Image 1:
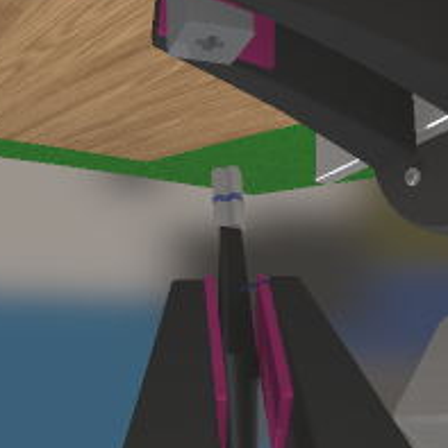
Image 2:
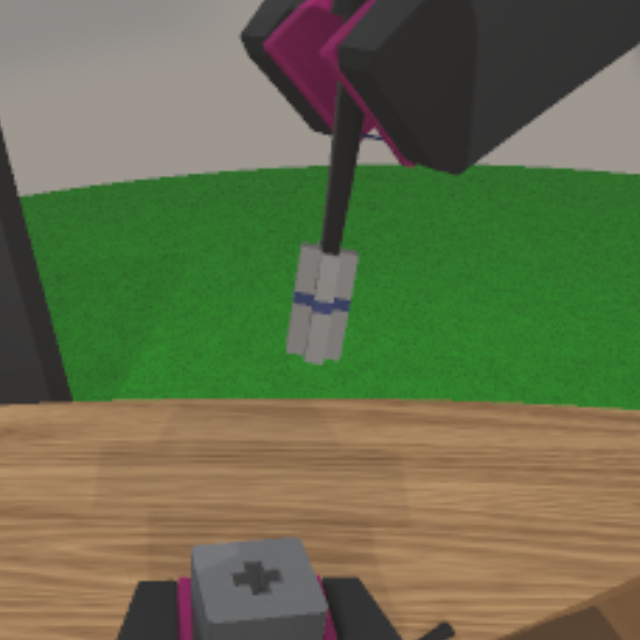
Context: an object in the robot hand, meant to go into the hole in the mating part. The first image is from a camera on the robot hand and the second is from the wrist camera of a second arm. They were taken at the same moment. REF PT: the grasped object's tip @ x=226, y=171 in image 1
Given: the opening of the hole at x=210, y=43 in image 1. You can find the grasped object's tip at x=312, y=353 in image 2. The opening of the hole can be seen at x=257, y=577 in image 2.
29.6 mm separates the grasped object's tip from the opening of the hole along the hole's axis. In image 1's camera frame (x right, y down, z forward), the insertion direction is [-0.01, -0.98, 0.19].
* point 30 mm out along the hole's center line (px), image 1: x=217, y=180
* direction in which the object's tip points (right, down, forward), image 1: [-0.02, -0.96, 0.28]
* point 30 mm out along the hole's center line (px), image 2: x=272, y=350
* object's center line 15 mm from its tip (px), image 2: x=335, y=212
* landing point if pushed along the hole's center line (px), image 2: x=290, y=575
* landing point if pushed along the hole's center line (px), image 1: x=218, y=34
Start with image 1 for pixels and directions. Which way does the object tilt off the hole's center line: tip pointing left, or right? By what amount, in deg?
1° left
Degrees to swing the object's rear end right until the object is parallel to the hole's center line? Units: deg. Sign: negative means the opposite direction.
-1
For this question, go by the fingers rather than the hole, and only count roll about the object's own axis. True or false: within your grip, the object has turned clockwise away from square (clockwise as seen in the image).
True
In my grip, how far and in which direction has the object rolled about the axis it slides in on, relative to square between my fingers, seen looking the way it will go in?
32° clockwise
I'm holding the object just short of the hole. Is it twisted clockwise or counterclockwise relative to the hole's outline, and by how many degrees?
Clockwise, 14 degrees.
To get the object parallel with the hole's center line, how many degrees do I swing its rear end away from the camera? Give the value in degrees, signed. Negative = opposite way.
5
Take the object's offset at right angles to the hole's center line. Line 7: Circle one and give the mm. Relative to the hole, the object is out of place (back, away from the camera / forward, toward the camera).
Forward, toward the camera, 3.8 mm
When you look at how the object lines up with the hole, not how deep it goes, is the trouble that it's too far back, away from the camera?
No
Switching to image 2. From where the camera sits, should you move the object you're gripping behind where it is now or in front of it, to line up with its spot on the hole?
In front
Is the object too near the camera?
No
